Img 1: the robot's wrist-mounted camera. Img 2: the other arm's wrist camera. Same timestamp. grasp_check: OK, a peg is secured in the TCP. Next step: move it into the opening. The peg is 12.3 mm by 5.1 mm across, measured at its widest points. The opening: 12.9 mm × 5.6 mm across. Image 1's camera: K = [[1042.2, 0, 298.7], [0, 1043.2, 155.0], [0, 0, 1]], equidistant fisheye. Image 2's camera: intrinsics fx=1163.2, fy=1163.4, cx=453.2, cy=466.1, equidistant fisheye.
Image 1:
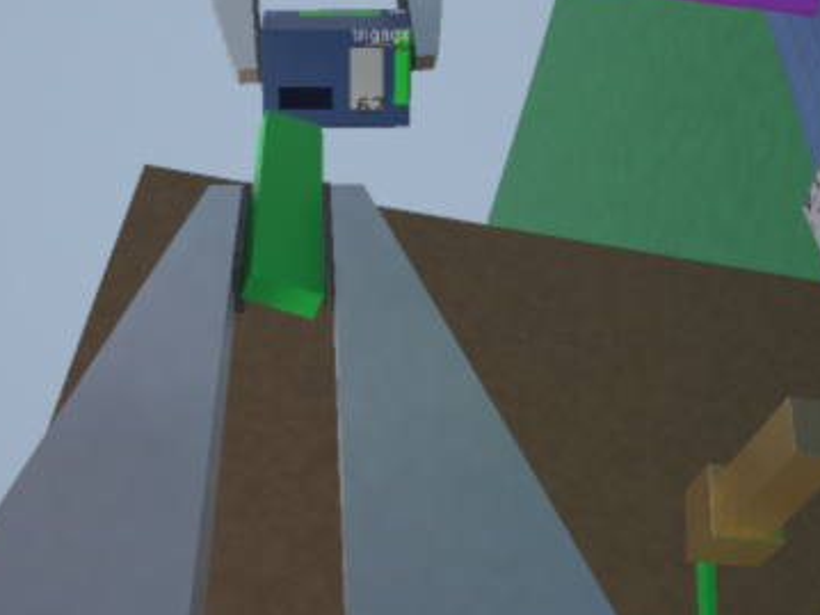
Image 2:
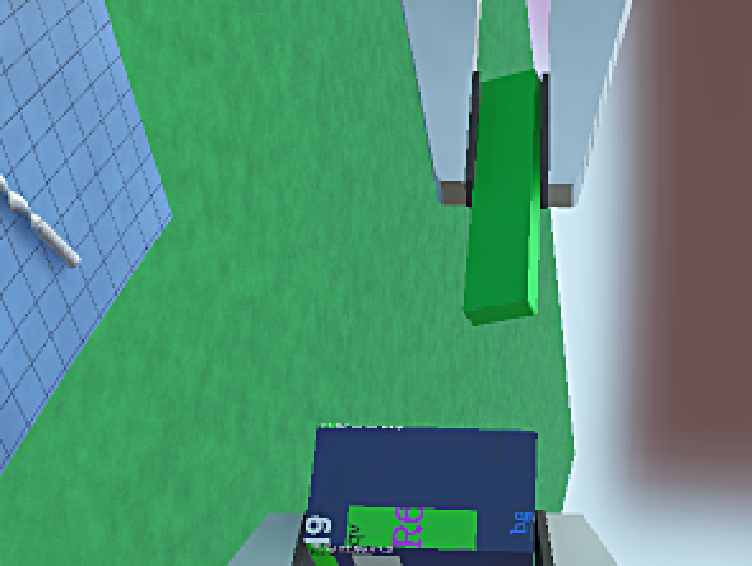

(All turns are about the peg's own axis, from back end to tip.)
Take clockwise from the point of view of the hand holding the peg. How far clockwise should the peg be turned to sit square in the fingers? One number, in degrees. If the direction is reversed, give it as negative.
-20
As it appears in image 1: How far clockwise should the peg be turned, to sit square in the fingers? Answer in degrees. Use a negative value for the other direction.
-20
